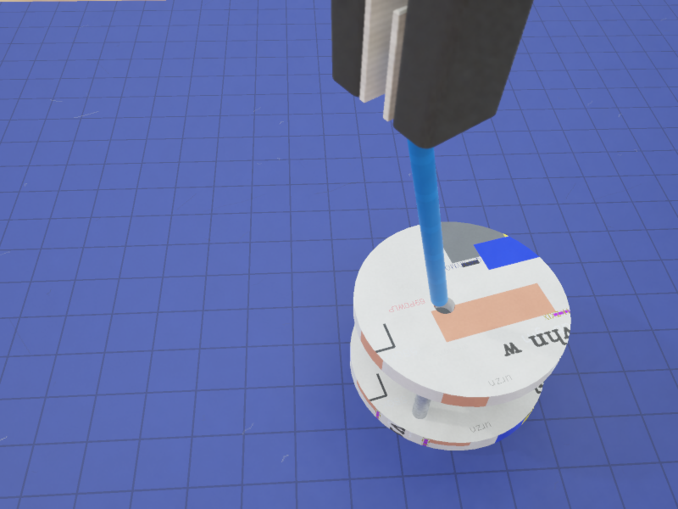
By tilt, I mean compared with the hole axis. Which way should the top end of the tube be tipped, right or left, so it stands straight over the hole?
It should be tipped right.
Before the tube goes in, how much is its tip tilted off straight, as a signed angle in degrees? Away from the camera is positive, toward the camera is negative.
+13°
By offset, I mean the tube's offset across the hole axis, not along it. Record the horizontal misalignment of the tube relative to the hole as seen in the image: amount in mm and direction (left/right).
1.9 mm left
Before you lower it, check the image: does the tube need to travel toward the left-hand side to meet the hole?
No
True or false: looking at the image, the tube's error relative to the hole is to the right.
False
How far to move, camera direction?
8.2 mm away from the camera.
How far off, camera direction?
8.2 mm too close to the camera.
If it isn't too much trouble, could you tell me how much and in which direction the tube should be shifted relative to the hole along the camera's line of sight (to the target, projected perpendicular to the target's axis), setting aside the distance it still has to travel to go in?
8.2 mm away from the camera
